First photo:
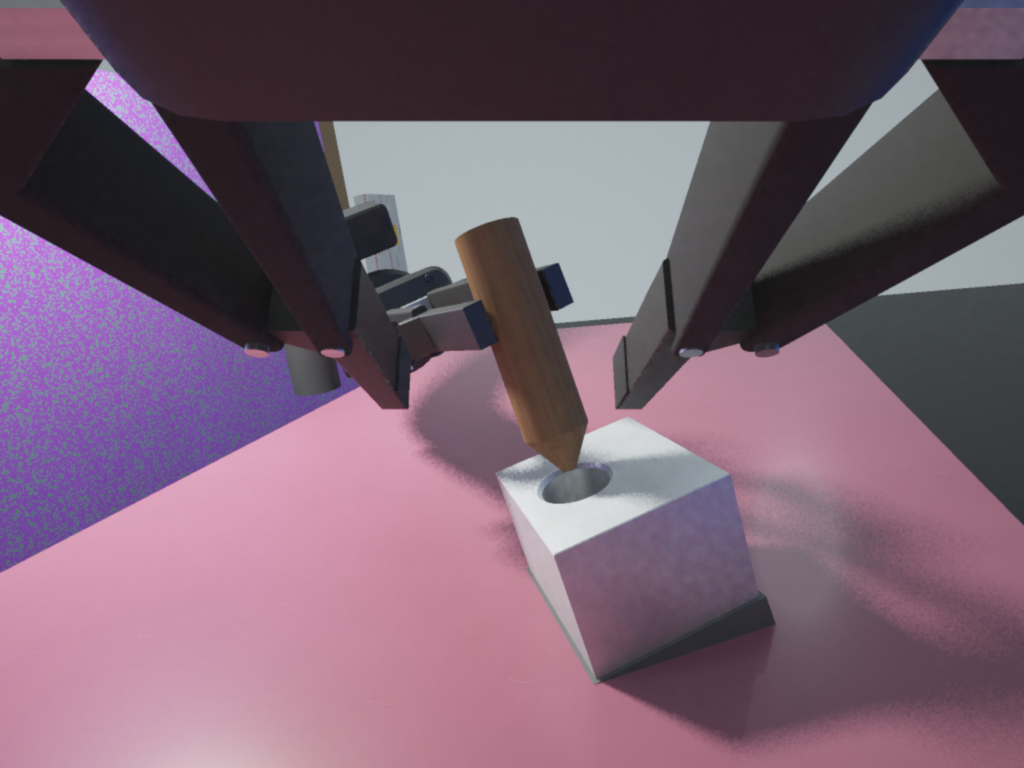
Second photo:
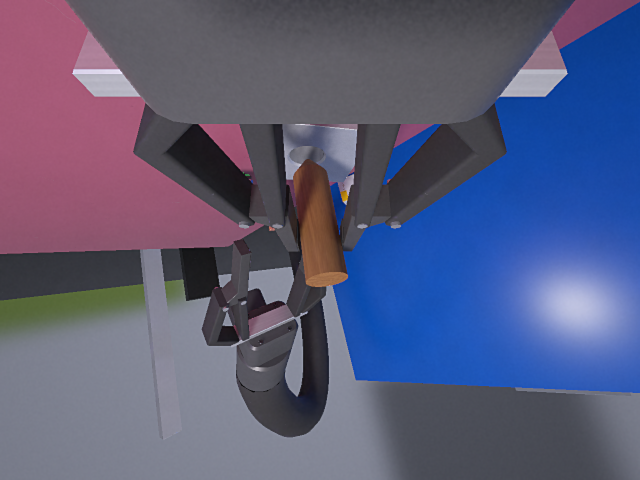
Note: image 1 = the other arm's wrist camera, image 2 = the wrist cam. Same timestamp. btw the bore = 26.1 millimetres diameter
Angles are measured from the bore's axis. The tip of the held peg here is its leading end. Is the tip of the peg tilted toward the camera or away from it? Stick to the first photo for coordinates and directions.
toward
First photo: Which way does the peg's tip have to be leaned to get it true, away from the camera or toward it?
Away
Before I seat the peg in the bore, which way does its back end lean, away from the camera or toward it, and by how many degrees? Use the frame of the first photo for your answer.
Away from the camera, by 14 degrees.
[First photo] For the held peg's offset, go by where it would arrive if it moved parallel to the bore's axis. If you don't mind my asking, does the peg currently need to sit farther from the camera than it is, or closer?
closer
